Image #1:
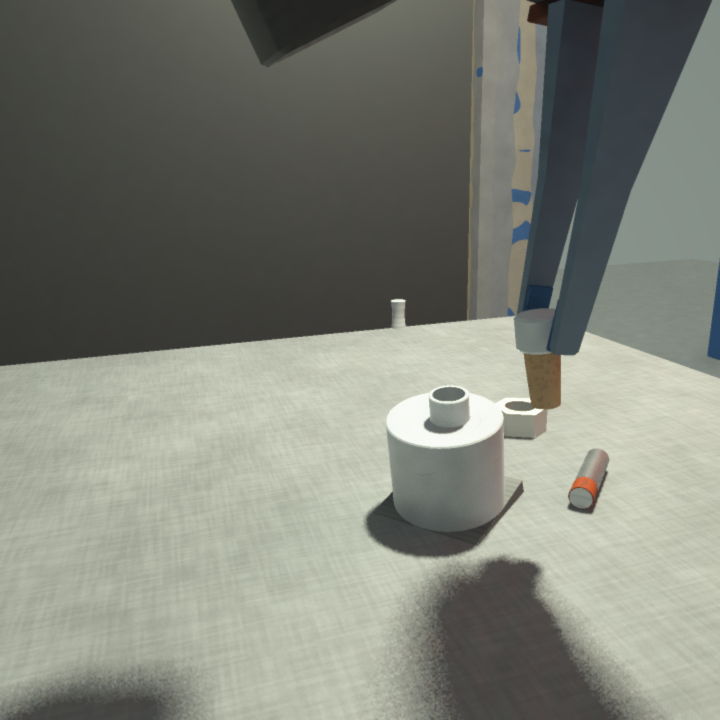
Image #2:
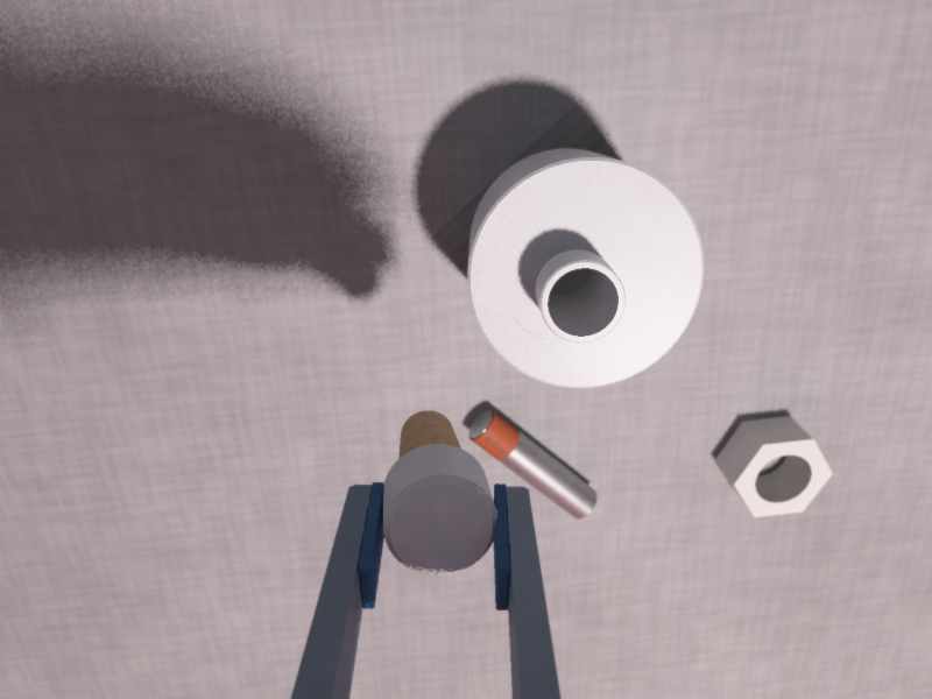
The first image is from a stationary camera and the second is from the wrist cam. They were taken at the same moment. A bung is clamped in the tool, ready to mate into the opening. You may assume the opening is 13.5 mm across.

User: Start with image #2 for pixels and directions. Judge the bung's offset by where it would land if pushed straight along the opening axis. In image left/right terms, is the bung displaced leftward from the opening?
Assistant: Yes
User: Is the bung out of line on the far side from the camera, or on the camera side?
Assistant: On the far side from the camera, 22.8 mm.
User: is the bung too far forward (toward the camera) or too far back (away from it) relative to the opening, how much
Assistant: too far back, 22.8 mm
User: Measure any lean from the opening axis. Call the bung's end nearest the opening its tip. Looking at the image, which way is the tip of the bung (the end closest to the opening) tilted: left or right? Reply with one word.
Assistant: left
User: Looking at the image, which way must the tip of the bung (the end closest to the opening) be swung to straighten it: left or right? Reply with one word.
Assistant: right
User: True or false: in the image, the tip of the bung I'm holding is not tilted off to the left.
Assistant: False
